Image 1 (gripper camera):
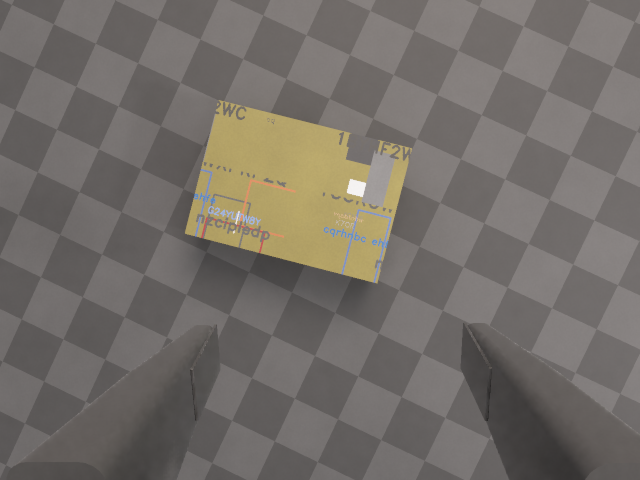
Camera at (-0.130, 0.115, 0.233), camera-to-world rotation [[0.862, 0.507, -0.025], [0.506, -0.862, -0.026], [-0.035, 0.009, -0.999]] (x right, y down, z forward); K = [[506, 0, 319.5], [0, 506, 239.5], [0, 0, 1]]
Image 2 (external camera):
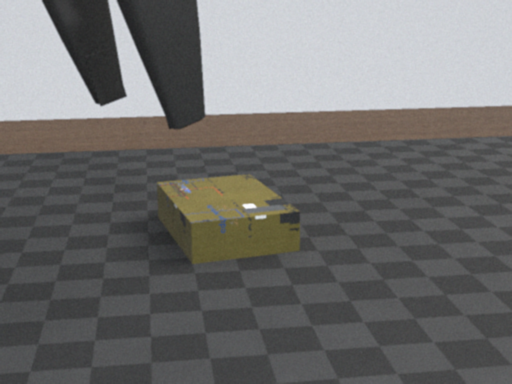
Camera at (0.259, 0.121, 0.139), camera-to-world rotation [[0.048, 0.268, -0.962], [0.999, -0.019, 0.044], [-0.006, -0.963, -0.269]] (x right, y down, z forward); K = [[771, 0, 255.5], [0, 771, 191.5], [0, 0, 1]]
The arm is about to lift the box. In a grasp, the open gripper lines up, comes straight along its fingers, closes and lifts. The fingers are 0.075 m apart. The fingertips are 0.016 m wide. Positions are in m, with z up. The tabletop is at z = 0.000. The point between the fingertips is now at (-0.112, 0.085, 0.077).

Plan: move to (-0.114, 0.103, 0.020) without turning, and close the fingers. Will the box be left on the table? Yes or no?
Yes
